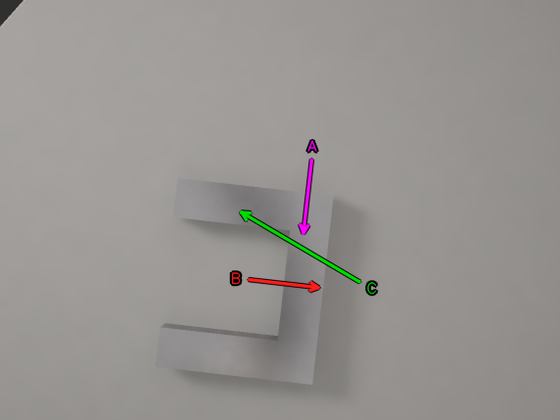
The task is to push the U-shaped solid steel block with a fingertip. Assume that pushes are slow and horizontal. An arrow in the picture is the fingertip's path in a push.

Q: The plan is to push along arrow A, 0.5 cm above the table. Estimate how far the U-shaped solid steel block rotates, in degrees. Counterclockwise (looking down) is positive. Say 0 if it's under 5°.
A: -9
